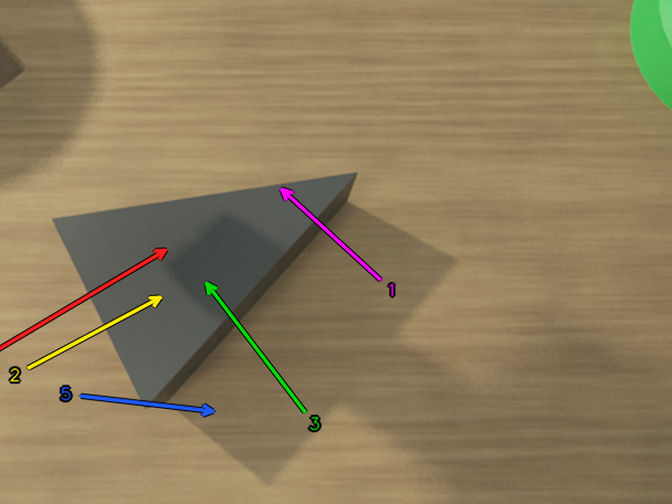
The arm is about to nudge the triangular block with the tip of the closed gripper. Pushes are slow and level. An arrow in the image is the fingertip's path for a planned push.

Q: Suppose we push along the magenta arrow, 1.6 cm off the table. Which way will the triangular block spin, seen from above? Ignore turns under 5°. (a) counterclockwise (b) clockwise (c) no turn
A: a
